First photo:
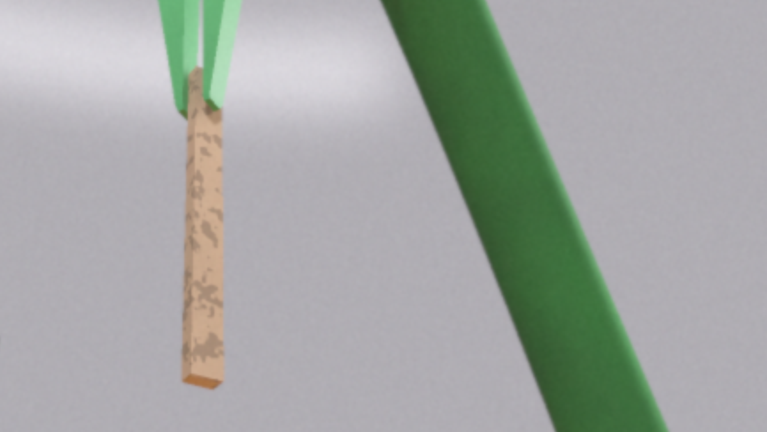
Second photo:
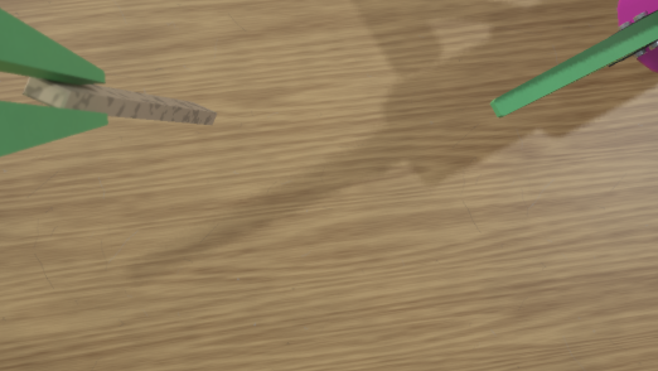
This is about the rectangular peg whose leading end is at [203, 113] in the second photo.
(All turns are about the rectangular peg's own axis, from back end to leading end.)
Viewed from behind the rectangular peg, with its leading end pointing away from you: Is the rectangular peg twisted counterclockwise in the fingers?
no
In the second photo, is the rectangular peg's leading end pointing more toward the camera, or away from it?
away
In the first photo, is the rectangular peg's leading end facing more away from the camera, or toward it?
toward
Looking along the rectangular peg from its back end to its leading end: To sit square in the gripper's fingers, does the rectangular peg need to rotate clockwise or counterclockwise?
counterclockwise
